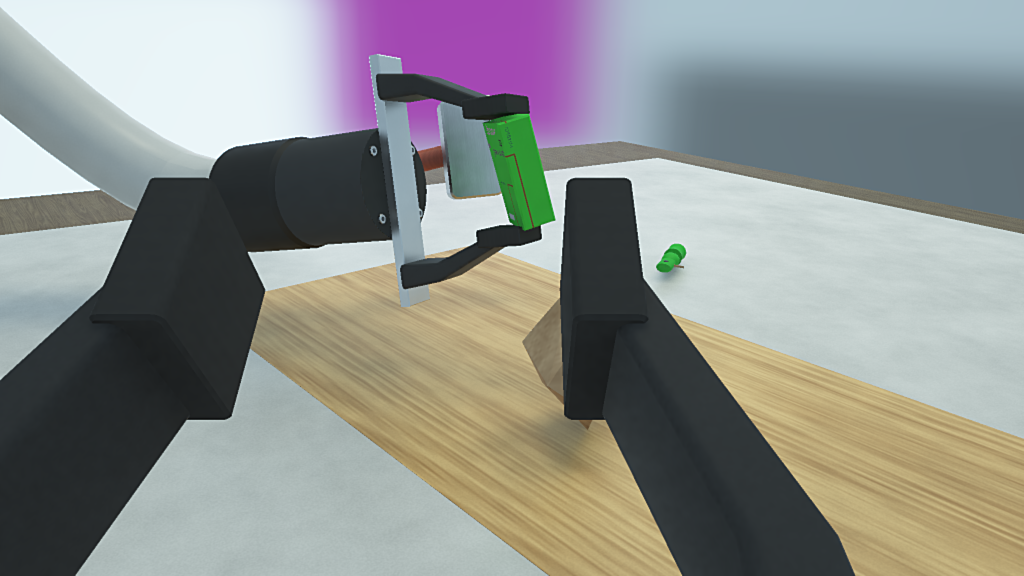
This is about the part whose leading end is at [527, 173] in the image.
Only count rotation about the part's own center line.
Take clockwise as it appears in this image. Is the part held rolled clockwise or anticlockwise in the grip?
Anticlockwise
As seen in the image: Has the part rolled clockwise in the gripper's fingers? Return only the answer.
No
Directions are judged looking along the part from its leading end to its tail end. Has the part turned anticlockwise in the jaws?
Yes
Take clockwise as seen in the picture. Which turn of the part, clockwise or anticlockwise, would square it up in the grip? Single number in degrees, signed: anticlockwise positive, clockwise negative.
-11
